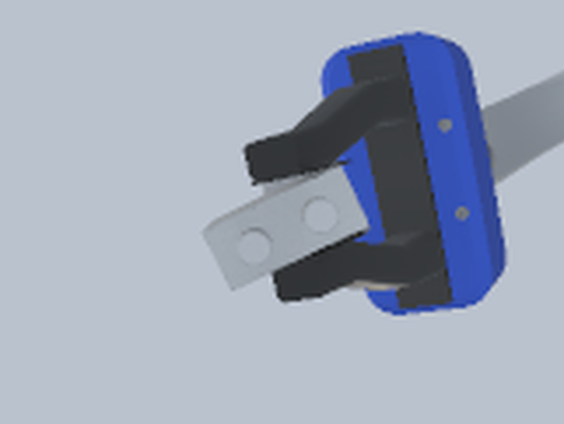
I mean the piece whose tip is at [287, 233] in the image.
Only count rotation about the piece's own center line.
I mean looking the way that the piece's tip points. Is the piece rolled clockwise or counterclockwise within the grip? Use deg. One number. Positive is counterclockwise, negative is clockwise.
-13
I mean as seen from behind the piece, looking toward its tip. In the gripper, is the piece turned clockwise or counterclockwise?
clockwise
